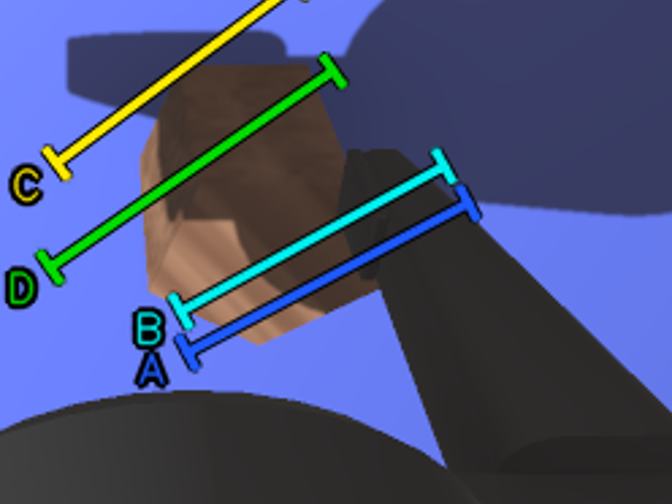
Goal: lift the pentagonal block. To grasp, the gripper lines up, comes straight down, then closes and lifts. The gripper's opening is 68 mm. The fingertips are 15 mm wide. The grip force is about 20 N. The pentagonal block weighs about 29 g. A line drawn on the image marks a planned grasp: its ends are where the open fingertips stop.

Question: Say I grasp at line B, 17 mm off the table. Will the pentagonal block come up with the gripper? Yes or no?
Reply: Yes
